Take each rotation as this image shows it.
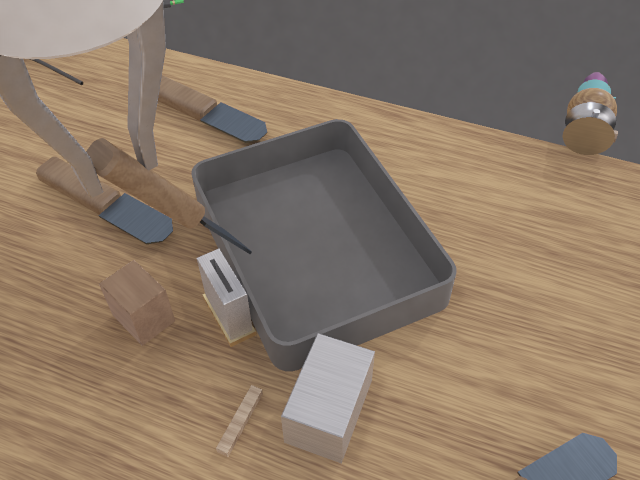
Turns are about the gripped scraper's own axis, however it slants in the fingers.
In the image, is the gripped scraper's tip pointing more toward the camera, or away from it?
away
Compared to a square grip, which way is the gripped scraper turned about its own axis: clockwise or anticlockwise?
anticlockwise
